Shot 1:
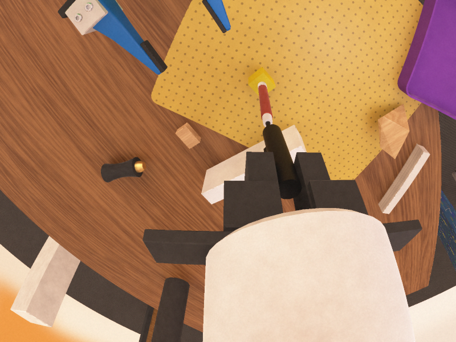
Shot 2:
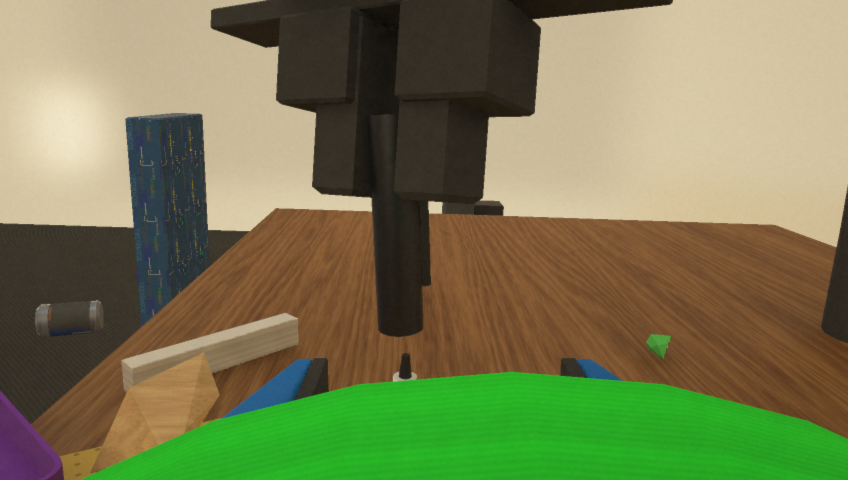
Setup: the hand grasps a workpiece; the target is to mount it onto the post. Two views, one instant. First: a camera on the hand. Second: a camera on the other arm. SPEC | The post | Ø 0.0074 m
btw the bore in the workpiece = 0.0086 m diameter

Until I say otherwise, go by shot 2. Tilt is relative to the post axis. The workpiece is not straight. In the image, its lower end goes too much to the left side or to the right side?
right
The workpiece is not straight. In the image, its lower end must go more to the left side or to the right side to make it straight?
left
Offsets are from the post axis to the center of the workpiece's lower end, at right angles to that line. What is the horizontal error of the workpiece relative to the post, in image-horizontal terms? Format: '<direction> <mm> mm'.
left 2 mm
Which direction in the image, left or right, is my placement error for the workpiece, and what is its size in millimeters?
Left, 2 mm
